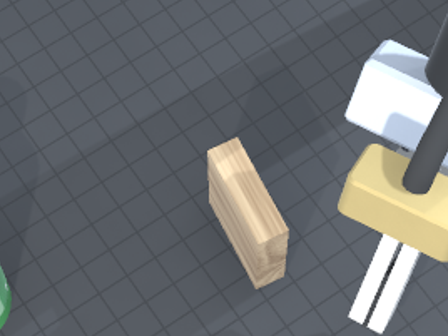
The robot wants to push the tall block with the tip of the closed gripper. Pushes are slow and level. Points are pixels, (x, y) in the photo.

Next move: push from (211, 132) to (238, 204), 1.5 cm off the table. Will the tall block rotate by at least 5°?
No
